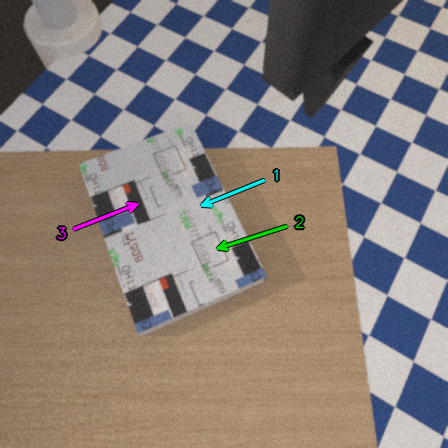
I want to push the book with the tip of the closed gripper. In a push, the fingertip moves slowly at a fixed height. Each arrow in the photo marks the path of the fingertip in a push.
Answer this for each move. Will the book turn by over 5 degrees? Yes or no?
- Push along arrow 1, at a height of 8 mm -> No
